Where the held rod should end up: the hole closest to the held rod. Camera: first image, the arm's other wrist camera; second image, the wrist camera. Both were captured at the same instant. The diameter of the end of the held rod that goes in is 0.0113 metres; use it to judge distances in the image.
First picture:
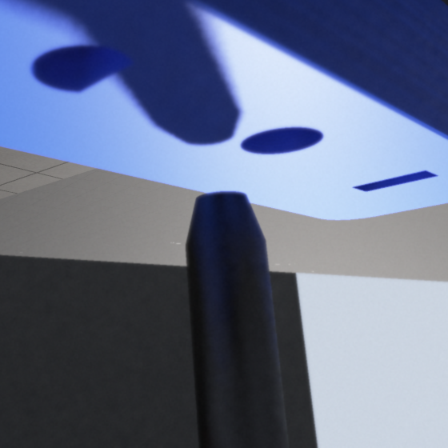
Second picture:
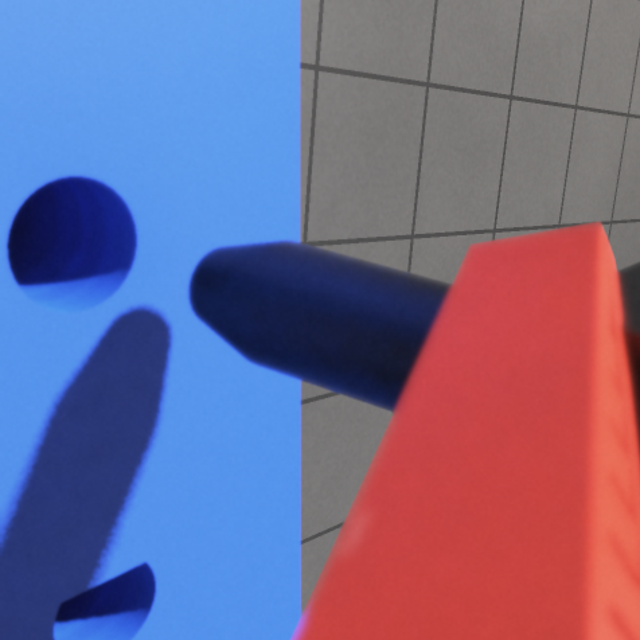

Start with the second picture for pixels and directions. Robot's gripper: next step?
Move the held rod 9.4 mm toward the viewer. Then push it straight in.
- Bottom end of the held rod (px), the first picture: (221, 197)
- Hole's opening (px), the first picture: (281, 141)
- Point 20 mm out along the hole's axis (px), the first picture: (299, 284)
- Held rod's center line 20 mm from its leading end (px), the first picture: (233, 341)
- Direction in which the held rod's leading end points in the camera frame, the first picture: [-0.03, -0.95, 0.31]
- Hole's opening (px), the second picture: (76, 245)
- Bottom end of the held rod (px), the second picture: (222, 286)
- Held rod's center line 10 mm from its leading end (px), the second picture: (307, 312)
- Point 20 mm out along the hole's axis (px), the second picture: (254, 300)
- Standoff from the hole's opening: 6.9 mm
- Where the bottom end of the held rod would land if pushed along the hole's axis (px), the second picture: (167, 269)
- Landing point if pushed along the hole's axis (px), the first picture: (217, 152)
